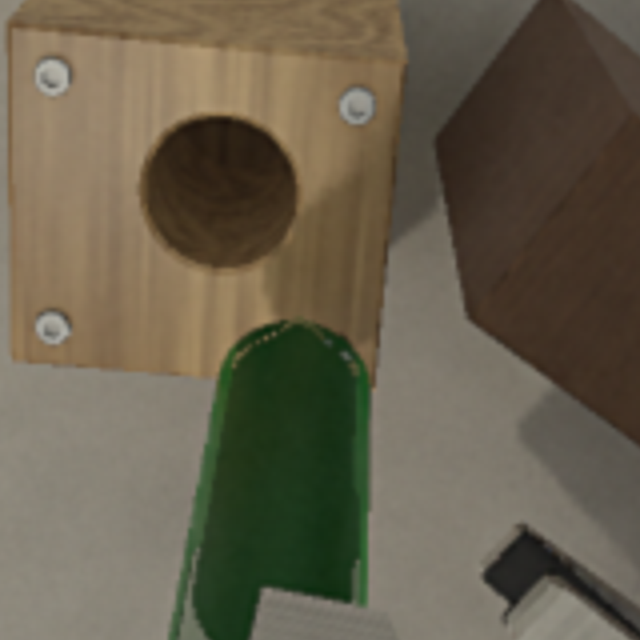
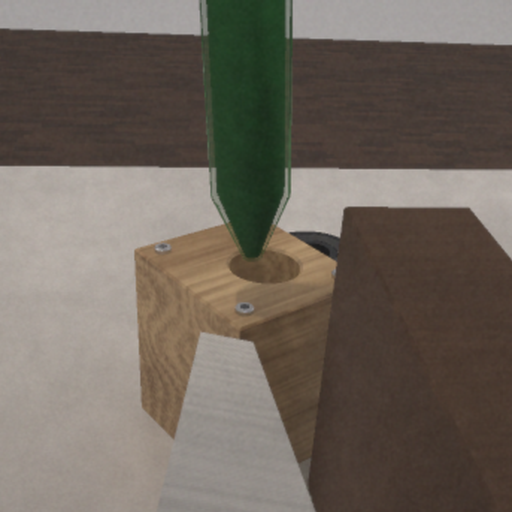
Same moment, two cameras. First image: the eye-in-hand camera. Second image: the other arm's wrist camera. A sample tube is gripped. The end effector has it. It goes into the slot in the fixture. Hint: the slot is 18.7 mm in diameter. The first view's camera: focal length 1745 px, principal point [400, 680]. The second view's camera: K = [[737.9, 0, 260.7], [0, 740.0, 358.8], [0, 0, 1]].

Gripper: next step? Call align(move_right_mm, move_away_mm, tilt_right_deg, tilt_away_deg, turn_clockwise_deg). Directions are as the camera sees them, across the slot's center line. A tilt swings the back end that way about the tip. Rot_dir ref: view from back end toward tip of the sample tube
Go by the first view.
align(-11.7, -12.4, 1, -4, 0)
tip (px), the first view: [300, 335]
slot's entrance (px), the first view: [221, 195]
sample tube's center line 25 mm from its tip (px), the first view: [290, 428]
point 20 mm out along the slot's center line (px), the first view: [210, 243]
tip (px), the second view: [252, 257]
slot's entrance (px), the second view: [264, 264]
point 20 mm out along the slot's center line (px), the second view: [269, 191]
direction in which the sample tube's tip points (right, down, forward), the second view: [0.01, 0.79, 0.61]
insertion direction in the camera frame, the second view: [-0.06, 0.81, 0.58]
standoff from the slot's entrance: 10.6 mm
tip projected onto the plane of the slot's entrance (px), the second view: [250, 296]
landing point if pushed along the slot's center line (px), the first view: [301, 306]
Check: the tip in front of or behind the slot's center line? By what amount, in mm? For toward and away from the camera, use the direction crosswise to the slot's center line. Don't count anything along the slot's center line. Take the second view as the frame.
16.7 mm in front
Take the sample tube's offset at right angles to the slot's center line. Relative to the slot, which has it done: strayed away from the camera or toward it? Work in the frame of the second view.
toward
